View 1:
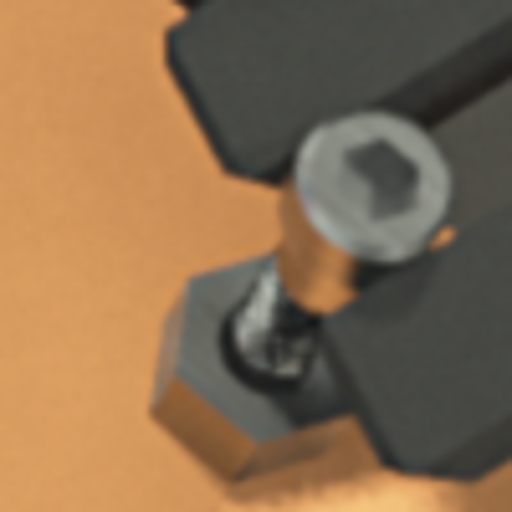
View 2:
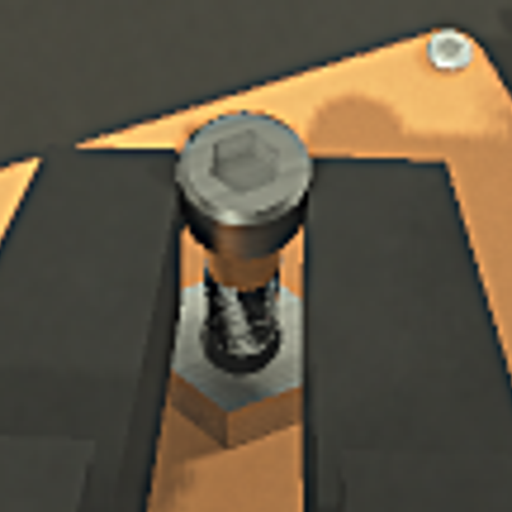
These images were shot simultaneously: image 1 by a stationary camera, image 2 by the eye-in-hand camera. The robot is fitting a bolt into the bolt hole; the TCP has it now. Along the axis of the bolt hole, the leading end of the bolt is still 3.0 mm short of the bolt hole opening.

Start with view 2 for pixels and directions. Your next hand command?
It's lined up and straight, so guide it straight in.
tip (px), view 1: x=279, y=331
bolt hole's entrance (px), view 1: x=271, y=345
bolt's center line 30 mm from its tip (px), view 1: x=373, y=188
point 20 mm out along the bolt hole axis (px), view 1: x=331, y=253
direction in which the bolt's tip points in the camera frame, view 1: [-0.23, 0.45, 0.86]
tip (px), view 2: x=241, y=323
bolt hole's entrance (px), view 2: x=240, y=335
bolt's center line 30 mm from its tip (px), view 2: x=244, y=171
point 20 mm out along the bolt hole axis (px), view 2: x=242, y=242
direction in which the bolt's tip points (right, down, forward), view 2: [-0.04, 0.68, 0.73]
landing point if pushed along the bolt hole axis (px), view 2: x=241, y=335
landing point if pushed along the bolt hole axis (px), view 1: x=271, y=344
